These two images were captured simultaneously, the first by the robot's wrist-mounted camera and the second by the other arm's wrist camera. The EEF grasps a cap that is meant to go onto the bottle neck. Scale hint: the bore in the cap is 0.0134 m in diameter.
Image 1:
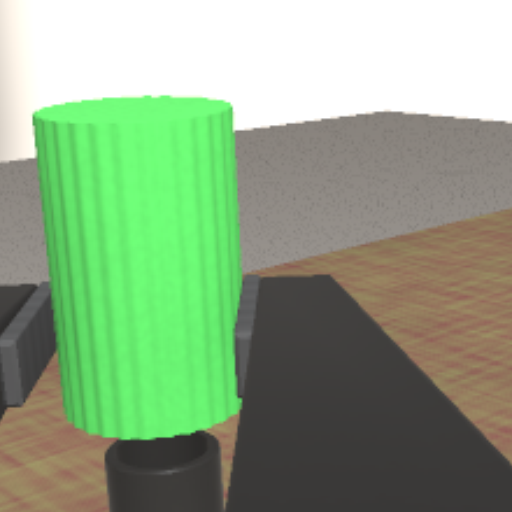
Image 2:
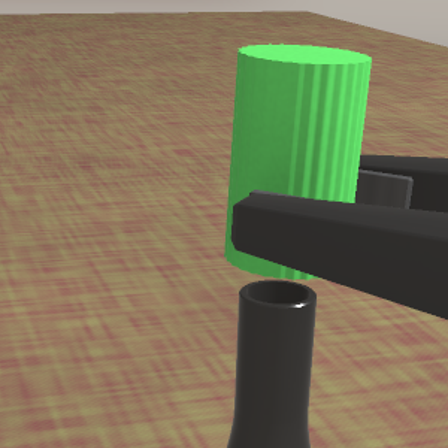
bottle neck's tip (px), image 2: (277, 292)
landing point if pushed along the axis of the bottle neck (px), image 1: (161, 451)
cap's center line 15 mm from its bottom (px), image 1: (145, 255)
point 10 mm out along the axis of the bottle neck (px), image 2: (281, 227)
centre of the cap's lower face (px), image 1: (157, 400)
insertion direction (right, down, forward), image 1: [0.02, 0.96, 0.27]
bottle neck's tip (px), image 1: (162, 448)
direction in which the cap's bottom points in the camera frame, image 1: [0.02, 0.95, 0.30]
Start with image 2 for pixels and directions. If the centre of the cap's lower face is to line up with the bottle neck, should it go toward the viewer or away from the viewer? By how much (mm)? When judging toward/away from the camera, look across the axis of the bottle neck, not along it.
away, 0.3 mm
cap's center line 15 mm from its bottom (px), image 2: (294, 156)
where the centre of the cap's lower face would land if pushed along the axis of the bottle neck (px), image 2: (283, 293)
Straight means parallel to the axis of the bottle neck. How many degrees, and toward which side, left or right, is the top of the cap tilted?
2 degrees, right
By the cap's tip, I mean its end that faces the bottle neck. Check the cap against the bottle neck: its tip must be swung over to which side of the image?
Right
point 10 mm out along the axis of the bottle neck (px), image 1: (155, 354)
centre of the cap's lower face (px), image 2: (285, 258)
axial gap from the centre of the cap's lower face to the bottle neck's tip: 5.4 mm
